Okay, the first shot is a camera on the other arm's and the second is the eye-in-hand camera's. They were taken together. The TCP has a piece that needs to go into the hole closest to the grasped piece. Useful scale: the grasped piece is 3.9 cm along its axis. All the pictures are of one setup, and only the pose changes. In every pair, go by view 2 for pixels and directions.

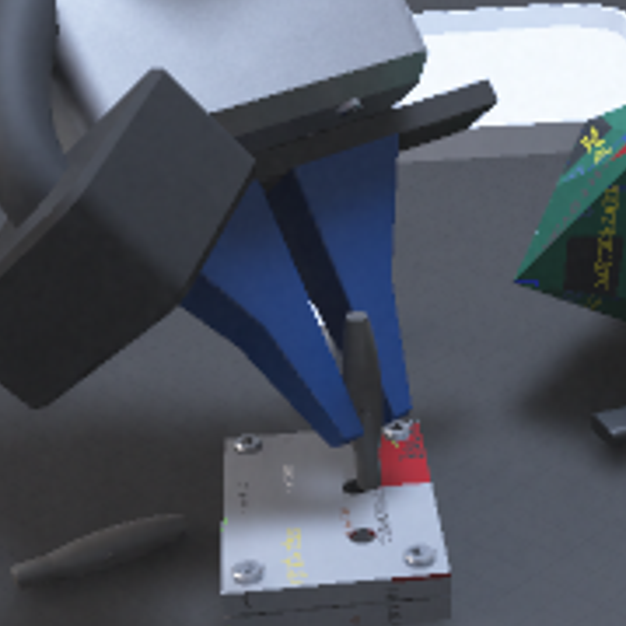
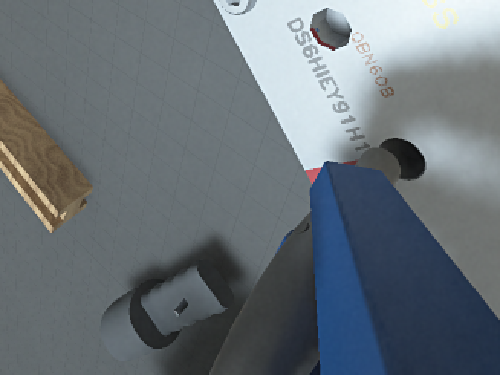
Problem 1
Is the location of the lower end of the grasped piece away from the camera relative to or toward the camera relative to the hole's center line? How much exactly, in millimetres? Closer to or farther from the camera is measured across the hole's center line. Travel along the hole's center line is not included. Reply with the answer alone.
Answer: Away, 2.3 mm
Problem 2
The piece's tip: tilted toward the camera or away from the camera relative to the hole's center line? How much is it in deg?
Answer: 0 degrees
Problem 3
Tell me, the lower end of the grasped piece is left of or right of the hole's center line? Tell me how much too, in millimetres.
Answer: Left, 1.9 mm
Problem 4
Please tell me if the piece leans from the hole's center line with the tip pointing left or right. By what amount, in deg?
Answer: 0 degrees

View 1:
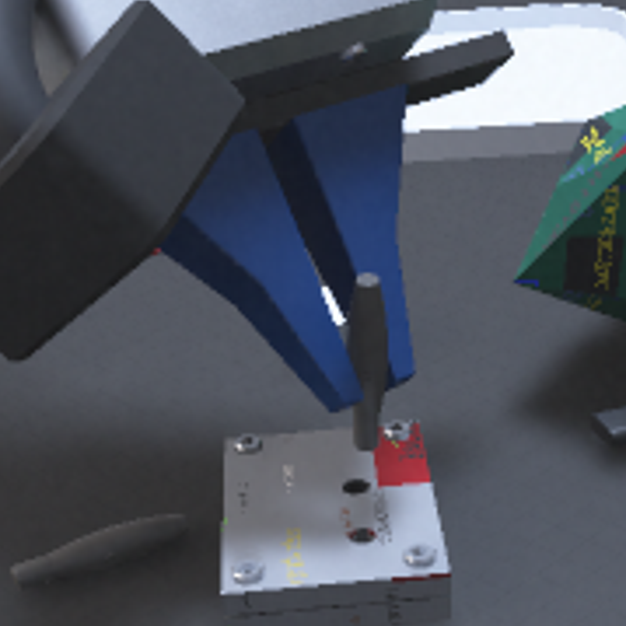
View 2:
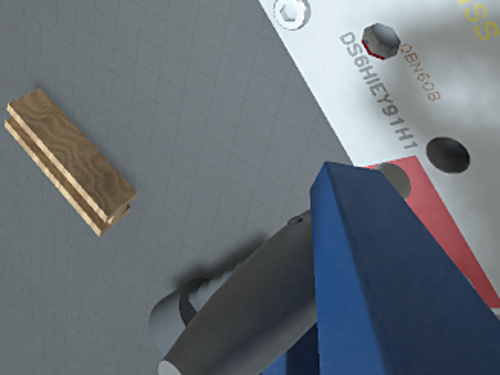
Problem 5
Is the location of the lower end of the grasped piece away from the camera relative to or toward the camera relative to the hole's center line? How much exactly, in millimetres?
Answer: Toward, 0.7 mm
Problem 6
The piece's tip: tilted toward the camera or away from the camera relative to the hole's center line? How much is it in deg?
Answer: Away, 4 degrees
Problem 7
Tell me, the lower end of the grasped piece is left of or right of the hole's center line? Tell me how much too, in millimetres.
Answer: Left, 5.0 mm
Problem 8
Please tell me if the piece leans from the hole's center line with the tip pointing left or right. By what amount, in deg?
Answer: Right, 9 degrees

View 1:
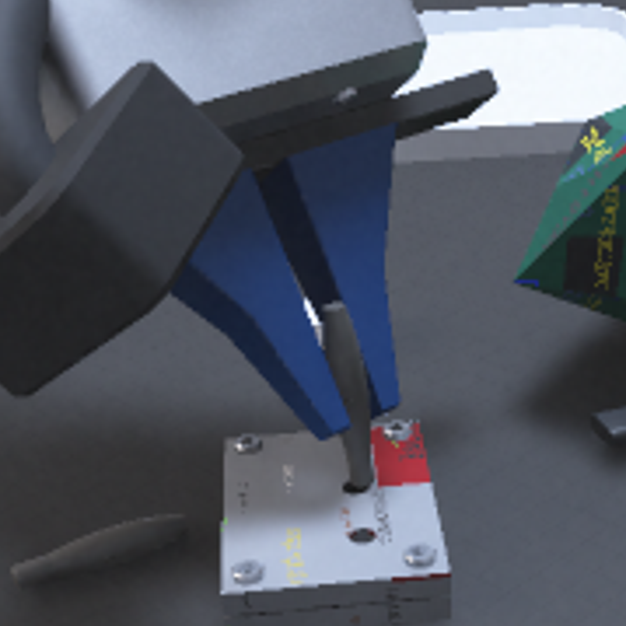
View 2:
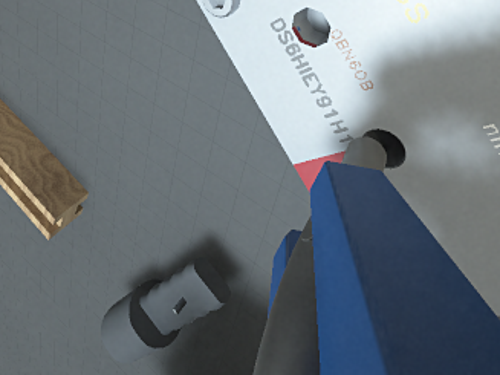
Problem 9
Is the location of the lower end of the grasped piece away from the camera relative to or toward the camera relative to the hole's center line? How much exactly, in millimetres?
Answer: Away, 0.6 mm
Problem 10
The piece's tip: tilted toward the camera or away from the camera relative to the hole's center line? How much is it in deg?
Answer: 0 degrees
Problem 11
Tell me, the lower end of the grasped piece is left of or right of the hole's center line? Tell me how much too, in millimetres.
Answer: Left, 1.6 mm
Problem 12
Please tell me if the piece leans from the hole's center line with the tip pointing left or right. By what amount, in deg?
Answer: Left, 7 degrees

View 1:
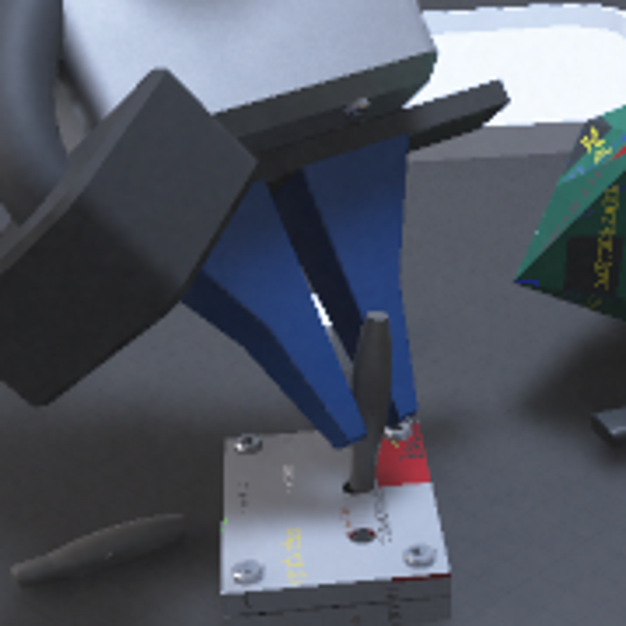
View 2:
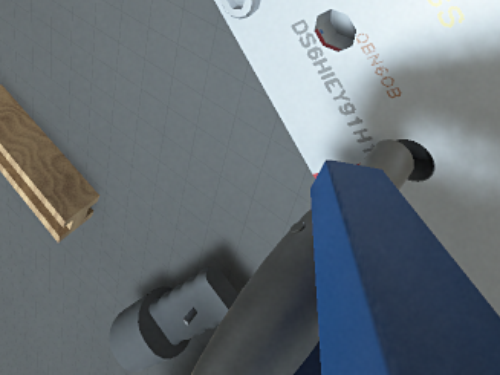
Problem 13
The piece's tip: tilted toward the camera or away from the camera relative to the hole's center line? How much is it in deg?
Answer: Toward, 7 degrees
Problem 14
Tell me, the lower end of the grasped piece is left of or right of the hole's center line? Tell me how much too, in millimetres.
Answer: Left, 1.9 mm
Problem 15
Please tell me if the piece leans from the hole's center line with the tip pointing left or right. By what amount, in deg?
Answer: Right, 4 degrees

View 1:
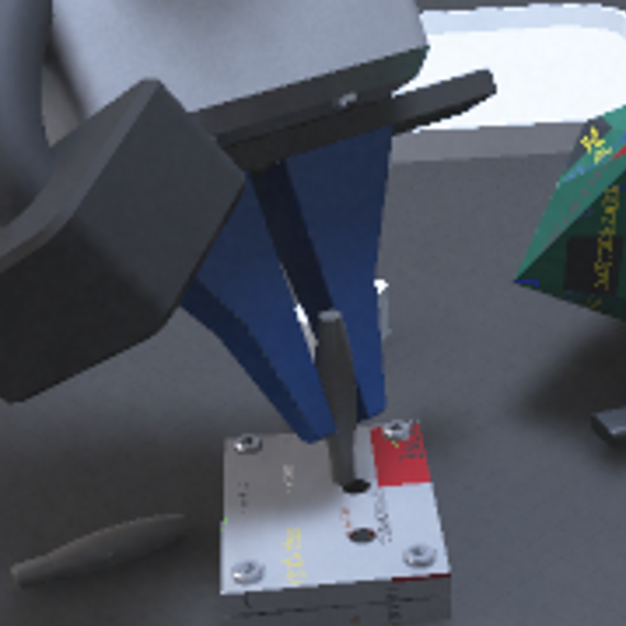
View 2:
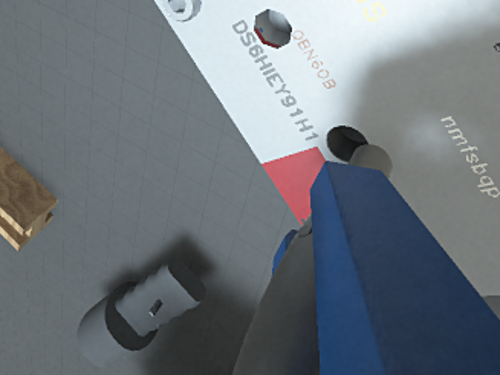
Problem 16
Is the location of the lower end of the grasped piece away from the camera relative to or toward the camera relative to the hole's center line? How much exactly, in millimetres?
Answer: Away, 0.1 mm
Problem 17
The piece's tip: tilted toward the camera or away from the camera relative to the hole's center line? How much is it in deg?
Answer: Away, 2 degrees
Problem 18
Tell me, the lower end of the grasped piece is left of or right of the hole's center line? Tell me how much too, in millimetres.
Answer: Right, 4.0 mm
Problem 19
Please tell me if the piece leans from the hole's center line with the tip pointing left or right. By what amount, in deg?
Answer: Right, 2 degrees

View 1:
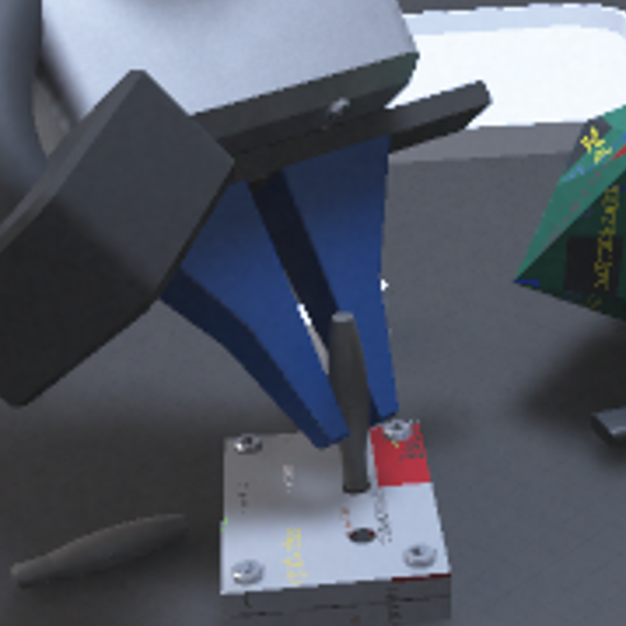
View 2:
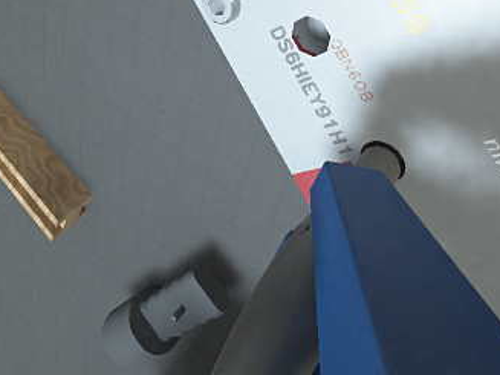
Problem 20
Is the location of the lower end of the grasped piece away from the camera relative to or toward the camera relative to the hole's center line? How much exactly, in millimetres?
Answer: 0.0 mm
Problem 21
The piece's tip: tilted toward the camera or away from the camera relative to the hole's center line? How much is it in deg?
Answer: 0 degrees
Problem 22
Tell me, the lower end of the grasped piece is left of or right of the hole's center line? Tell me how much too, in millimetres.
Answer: 0.0 mm
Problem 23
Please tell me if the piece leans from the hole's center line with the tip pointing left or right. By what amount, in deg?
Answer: 0 degrees
